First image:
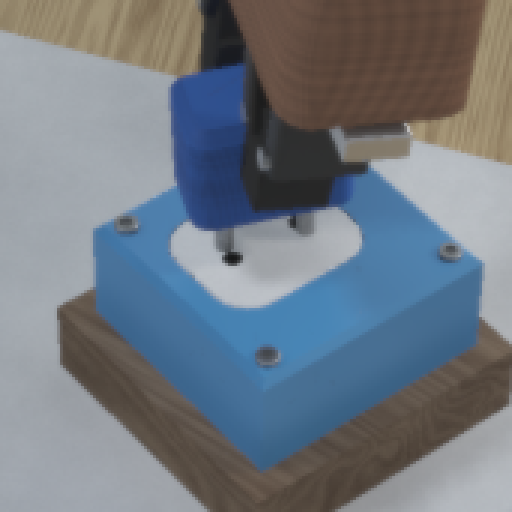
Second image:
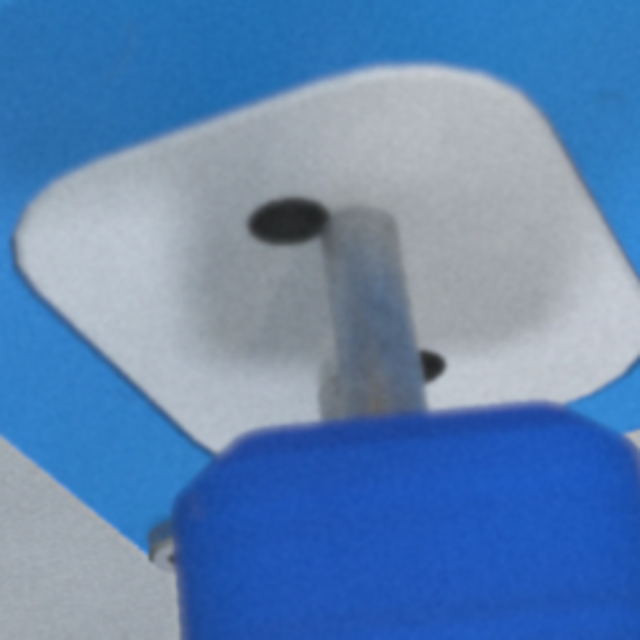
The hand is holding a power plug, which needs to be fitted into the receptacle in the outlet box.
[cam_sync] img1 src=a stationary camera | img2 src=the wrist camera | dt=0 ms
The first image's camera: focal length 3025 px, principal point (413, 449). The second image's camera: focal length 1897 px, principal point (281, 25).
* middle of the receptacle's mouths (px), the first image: (265, 240)
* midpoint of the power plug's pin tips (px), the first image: (265, 238)
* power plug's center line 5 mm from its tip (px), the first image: (264, 223)
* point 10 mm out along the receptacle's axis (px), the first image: (266, 208)
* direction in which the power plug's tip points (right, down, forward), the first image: [-0.02, 0.63, 0.77]
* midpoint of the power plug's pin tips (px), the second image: (353, 308)
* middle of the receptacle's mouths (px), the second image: (352, 299)
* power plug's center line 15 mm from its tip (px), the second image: (388, 541)
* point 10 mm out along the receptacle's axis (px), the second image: (372, 447)
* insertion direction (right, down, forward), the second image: [-0.09, -0.75, 0.66]
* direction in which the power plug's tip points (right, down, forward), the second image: [-0.11, -0.77, 0.63]
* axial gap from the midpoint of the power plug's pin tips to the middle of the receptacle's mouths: 0.05 cm
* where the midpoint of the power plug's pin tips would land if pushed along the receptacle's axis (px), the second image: (352, 301)
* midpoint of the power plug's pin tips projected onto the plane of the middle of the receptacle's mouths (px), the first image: (265, 240)
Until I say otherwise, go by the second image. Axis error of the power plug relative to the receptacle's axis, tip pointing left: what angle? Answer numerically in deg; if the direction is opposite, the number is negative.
1
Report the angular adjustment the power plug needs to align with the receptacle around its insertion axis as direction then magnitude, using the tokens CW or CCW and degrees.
CCW 24
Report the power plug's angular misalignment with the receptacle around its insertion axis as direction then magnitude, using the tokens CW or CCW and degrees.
CW 24
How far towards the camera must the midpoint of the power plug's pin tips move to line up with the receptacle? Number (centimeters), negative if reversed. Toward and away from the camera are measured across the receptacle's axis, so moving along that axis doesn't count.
0.01
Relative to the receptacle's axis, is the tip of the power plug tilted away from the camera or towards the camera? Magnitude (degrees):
towards, 2°
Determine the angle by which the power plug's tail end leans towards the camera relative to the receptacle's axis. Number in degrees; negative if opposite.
-2
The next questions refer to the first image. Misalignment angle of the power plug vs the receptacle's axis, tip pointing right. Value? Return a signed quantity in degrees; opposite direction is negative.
2
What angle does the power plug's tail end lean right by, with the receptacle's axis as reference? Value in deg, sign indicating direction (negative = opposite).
-2
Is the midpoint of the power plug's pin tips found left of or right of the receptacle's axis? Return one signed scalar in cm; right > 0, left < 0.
-0.01
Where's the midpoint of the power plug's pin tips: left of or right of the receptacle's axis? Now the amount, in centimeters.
left, 0.01 cm
